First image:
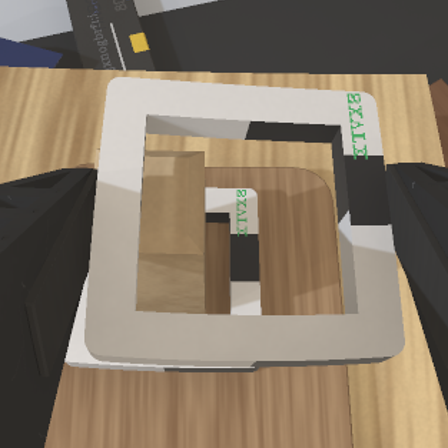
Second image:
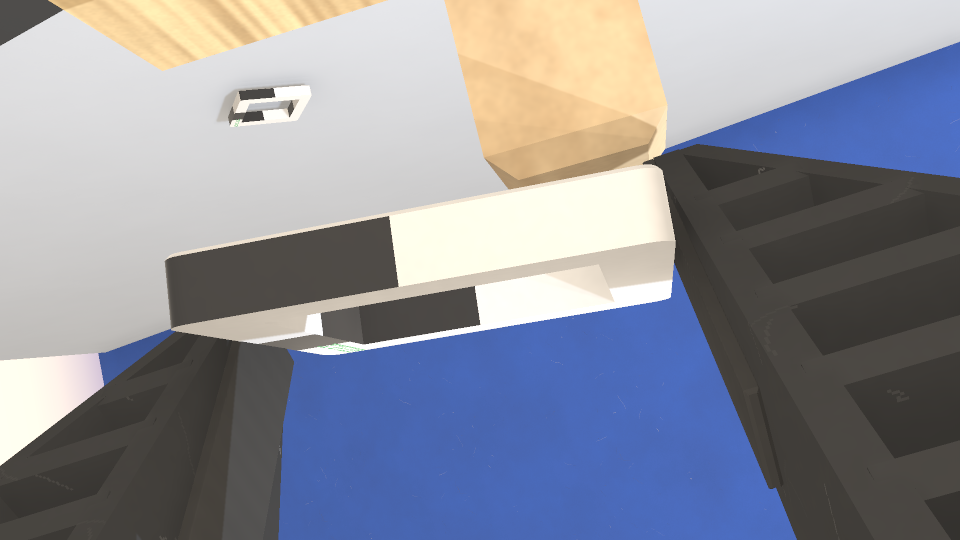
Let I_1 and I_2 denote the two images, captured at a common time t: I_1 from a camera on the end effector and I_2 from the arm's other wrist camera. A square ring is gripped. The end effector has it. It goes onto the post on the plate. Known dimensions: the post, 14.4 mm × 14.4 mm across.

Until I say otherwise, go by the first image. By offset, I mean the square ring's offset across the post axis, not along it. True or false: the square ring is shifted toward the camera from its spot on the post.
True
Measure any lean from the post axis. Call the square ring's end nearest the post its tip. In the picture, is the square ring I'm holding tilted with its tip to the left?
Yes
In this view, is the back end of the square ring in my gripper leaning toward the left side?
No
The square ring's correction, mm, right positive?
-11.1 mm
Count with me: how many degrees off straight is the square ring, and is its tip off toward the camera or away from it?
2 degrees, away from the camera.
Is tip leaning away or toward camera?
away
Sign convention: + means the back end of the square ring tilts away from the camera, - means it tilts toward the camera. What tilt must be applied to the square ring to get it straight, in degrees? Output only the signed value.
+2
